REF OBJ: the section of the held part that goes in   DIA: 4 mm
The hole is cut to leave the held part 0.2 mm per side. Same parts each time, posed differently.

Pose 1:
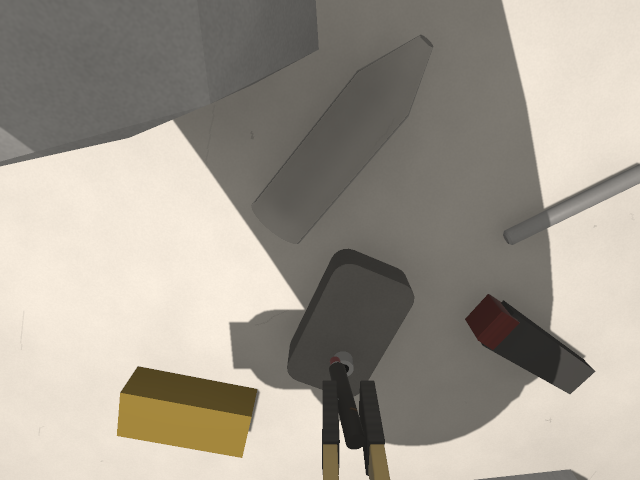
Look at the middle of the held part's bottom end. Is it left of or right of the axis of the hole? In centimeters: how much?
0.32 cm left
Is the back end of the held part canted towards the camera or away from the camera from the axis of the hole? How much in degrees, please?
2° away
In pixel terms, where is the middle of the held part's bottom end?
[334, 360]
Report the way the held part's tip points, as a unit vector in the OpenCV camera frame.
[-0.14, -0.38, 0.92]

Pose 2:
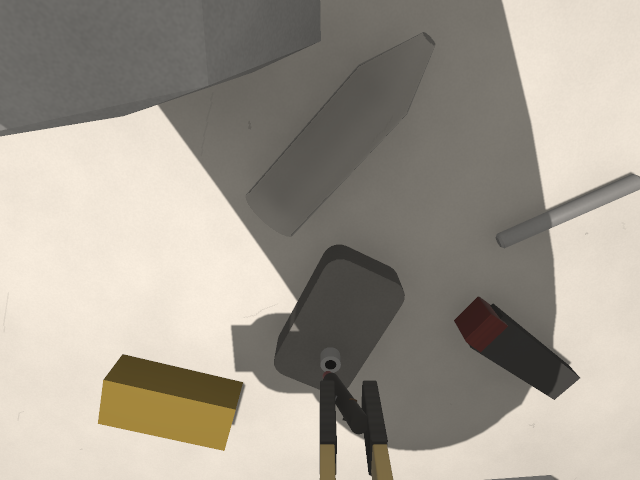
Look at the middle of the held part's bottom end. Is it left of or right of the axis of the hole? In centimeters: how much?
0.13 cm left
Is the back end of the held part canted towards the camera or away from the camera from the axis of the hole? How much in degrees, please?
17° towards
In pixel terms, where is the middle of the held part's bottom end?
[327, 375]
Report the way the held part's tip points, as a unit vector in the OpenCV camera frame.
[-0.24, -0.06, 0.97]

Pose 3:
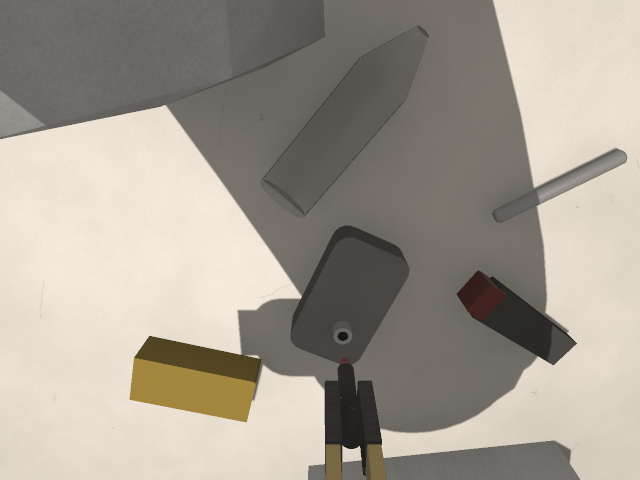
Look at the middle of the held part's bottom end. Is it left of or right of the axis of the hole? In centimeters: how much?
0.00 cm
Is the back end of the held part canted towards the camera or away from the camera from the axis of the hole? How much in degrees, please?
0°
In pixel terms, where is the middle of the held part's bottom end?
[344, 361]
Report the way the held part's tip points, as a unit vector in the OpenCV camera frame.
[0.00, -0.35, 0.93]
